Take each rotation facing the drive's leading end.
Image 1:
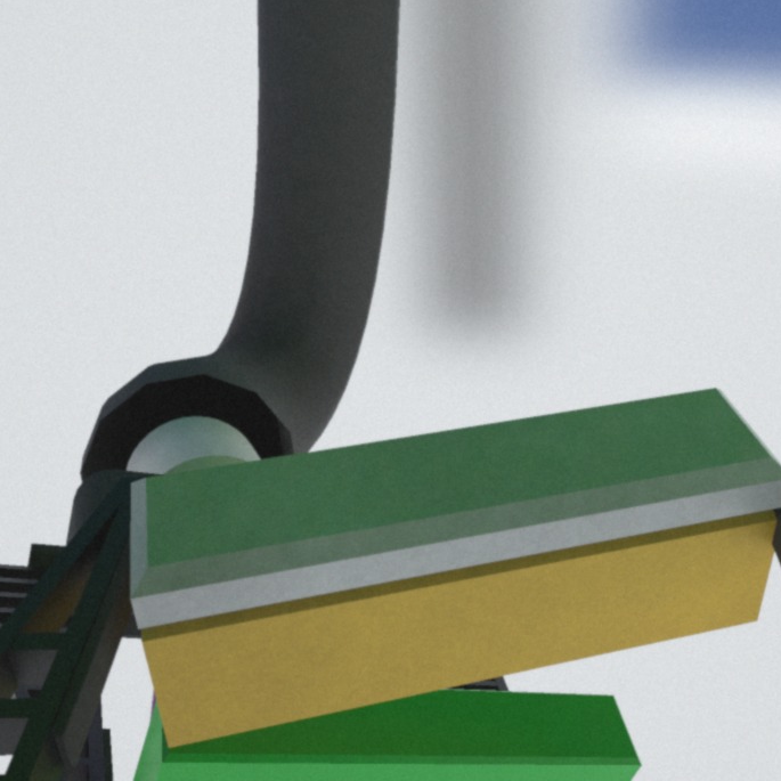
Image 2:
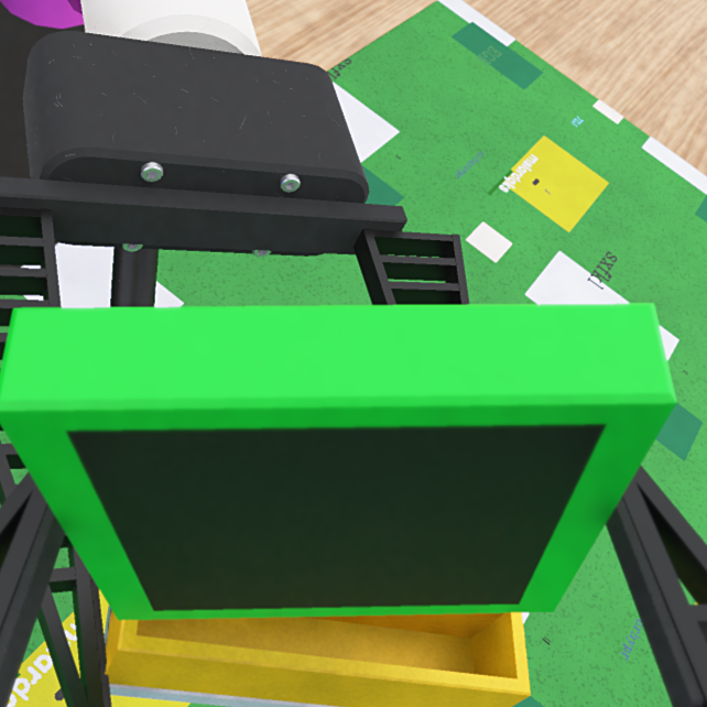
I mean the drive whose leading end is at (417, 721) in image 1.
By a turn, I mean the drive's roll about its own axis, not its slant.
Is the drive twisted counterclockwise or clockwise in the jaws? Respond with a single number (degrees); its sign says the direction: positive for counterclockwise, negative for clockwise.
0
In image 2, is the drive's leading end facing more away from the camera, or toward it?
Away
